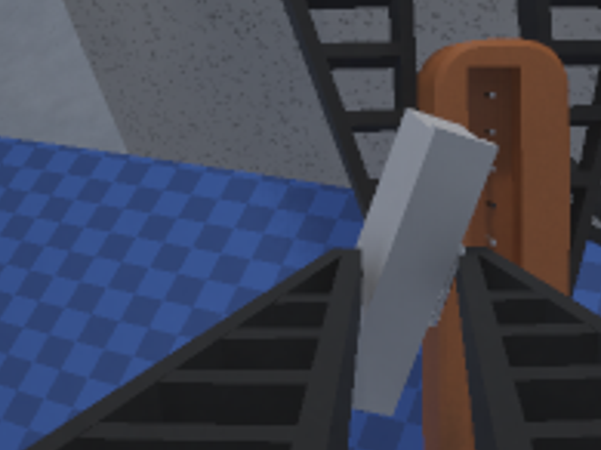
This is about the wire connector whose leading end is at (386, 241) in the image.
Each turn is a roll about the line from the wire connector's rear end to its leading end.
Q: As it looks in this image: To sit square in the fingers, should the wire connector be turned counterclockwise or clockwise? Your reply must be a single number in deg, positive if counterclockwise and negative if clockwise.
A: +22
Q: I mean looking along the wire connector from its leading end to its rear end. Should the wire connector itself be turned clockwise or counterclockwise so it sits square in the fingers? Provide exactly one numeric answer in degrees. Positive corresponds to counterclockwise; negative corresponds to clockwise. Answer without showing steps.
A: -22
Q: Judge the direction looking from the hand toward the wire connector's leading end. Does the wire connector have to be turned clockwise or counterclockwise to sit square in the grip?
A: counterclockwise
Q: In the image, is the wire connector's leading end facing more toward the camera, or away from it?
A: away
